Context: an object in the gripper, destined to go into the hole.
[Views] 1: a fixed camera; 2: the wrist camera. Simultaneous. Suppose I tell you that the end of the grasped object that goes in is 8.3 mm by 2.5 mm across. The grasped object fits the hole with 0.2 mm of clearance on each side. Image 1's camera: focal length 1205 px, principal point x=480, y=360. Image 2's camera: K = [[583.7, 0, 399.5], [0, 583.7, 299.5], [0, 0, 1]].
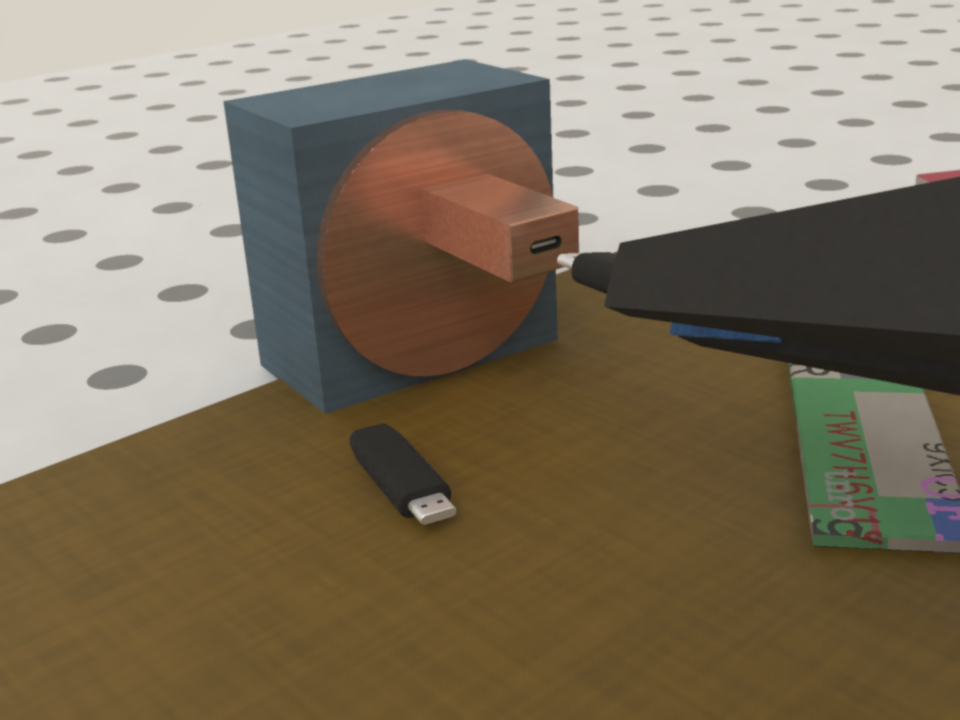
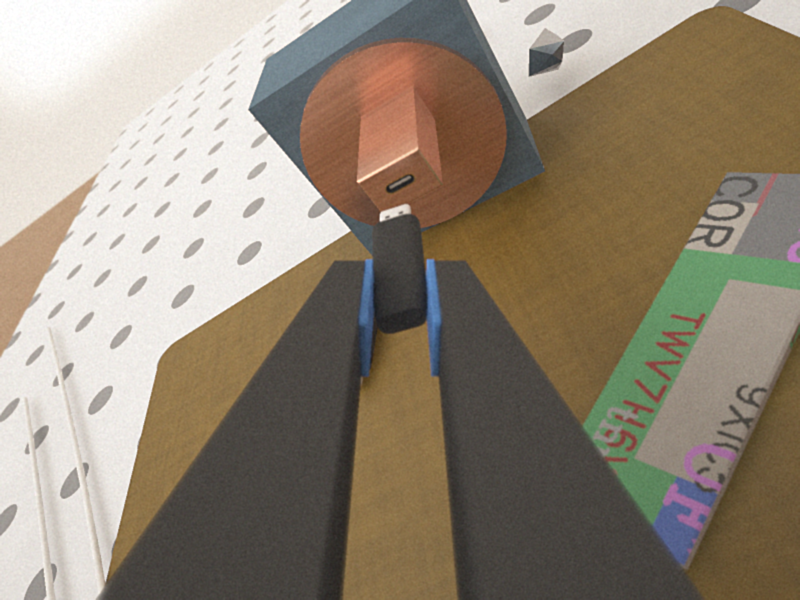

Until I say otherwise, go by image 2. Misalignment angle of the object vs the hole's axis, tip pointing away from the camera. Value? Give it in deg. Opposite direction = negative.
+1
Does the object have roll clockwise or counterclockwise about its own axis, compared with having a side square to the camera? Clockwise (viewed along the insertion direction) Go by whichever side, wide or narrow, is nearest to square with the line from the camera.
counterclockwise
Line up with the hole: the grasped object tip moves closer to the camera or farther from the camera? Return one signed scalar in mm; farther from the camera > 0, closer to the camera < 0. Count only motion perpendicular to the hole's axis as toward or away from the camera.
-0.7
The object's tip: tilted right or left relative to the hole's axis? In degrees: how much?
left, 1°
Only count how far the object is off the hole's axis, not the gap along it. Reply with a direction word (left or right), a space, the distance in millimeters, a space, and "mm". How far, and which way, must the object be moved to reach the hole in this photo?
right 1.5 mm
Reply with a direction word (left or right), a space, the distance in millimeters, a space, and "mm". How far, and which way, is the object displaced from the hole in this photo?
left 1.5 mm
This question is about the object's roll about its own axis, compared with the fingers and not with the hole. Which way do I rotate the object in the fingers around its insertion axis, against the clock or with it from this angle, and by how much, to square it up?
With the clock, 20°
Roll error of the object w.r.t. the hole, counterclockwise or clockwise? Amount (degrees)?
clockwise, 12°
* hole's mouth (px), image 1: x=545, y=244
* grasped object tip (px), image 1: x=571, y=258
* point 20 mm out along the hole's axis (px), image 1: x=600, y=267
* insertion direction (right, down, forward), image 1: [-0.54, -0.32, 0.78]
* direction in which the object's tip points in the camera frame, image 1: [-0.57, -0.30, 0.76]
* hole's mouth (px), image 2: x=400, y=183
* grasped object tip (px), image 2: x=395, y=211
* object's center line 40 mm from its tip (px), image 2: x=401, y=319
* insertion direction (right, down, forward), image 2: [-0.02, -0.70, 0.72]
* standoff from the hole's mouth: 11.8 mm
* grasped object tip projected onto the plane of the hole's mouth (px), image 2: x=394, y=186
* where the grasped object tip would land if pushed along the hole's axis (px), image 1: x=540, y=245
